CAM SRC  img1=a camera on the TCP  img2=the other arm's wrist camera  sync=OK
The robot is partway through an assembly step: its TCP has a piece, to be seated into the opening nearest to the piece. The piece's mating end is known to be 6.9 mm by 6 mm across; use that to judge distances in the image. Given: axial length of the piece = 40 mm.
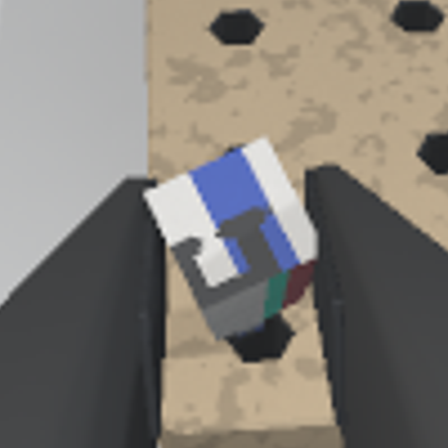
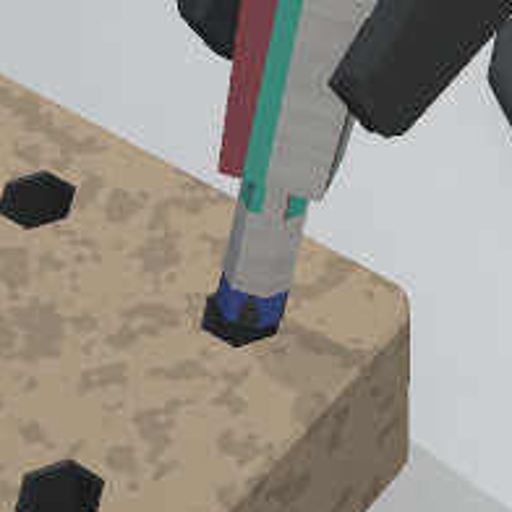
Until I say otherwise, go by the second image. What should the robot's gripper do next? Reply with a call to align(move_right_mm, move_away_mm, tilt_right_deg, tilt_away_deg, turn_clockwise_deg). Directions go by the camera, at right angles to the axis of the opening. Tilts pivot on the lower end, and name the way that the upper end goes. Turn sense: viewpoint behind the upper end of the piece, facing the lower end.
align(-0.7, 2.4, -14, -17, 22)
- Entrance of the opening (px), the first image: x=259, y=335
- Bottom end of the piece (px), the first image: x=241, y=312
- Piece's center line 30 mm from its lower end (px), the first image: x=236, y=248
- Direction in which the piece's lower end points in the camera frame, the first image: [0.03, 0.34, 0.94]
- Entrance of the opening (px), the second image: x=242, y=314
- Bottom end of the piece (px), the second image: x=248, y=311
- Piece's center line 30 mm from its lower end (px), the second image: x=310, y=36
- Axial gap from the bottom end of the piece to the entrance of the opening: 3.2 mm
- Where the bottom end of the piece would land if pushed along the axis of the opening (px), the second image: x=250, y=332
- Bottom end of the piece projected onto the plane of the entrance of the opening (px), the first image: x=242, y=326
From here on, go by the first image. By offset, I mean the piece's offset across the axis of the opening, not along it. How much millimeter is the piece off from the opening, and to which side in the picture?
2.1 mm to the left
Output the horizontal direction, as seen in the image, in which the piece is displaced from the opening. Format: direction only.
left
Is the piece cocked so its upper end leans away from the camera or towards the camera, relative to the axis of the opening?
Towards
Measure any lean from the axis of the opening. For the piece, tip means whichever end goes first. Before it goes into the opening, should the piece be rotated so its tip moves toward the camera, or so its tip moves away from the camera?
It should be rotated so its tip moves toward the camera.
